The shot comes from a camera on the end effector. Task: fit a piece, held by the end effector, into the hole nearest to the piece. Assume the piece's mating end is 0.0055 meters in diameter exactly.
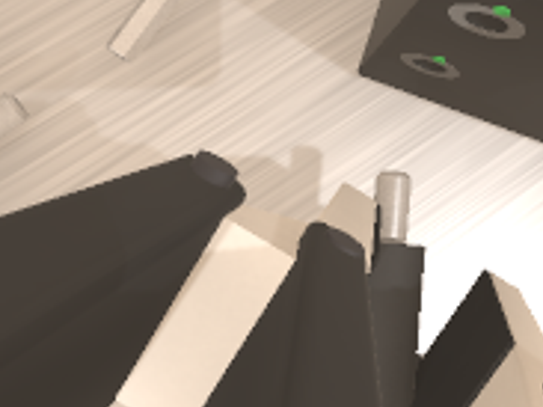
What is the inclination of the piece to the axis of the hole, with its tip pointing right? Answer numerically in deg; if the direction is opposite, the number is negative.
-13
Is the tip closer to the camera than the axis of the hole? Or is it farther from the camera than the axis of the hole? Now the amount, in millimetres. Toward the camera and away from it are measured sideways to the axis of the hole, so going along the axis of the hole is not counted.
Closer, 2 mm
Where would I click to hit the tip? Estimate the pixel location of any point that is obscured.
(394, 172)
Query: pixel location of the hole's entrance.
(429, 65)
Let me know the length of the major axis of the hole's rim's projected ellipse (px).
36 px
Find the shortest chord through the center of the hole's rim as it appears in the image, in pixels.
10 px
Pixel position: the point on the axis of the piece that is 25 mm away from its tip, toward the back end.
(381, 334)
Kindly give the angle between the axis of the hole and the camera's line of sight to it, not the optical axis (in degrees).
75°
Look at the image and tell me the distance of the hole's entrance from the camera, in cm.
12.1 cm
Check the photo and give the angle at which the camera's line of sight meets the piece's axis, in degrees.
85°
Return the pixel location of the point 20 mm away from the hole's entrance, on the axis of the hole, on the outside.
(391, 184)
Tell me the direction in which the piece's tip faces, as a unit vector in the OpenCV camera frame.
[0.08, -1.00, 0.05]
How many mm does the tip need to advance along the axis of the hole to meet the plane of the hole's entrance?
18 mm
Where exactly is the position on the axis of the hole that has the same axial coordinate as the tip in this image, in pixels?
(395, 173)
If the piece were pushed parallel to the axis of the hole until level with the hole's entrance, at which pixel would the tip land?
(429, 62)
